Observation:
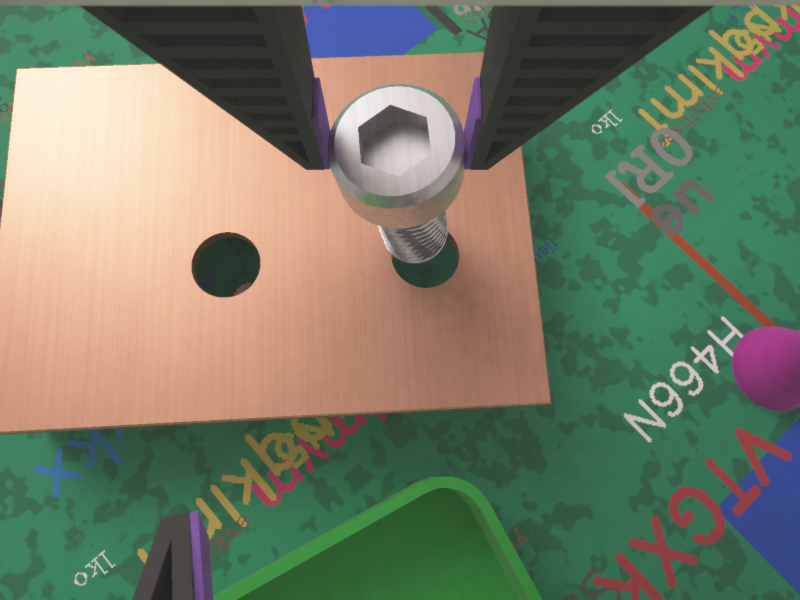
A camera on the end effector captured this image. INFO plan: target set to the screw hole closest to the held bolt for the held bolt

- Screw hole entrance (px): [425, 255]
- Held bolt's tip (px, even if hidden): [415, 234]
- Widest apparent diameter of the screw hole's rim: 68 px
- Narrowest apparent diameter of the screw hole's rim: 64 px
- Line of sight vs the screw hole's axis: 19°
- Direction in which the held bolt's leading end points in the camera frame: [0.11, 0.27, 0.96]
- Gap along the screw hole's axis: 5.5 mm
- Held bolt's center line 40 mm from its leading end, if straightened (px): [425, 157]
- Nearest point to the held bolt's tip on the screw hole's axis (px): [426, 247]
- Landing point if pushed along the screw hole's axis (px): [414, 242]
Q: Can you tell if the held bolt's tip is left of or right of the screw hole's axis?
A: Left
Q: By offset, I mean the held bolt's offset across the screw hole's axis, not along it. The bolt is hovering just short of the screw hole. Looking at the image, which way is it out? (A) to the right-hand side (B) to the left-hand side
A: B
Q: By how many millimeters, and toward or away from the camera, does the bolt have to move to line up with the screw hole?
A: 3.0 mm toward the camera.
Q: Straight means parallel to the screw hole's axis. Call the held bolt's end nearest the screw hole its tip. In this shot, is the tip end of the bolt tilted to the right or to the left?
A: It's tilted to the right.
